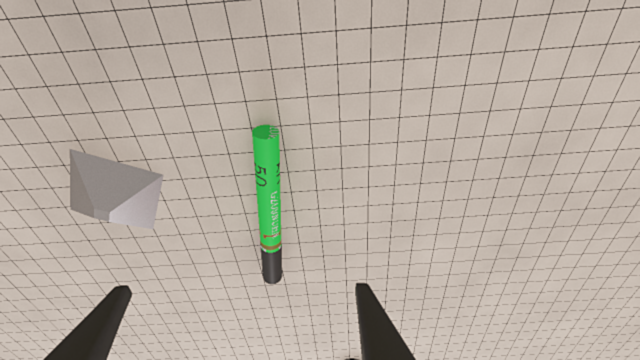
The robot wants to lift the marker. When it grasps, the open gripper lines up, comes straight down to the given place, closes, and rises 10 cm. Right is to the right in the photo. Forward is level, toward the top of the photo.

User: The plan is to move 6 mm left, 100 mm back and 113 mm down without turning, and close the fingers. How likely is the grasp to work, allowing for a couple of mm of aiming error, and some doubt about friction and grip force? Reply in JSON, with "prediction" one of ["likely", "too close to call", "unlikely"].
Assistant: {"prediction": "likely"}

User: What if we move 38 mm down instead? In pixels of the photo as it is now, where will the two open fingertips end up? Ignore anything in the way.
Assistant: (163, 212) and (347, 210)

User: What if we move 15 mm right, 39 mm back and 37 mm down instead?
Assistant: (215, 269) and (373, 267)

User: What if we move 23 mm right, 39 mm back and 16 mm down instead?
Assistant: (225, 308) and (398, 305)

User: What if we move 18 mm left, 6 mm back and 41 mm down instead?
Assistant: (128, 218) and (305, 216)

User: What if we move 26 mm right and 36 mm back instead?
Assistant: (222, 340) and (411, 337)

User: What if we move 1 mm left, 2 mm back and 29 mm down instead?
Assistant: (155, 231) and (345, 229)

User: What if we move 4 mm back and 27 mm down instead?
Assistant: (157, 237) and (348, 235)
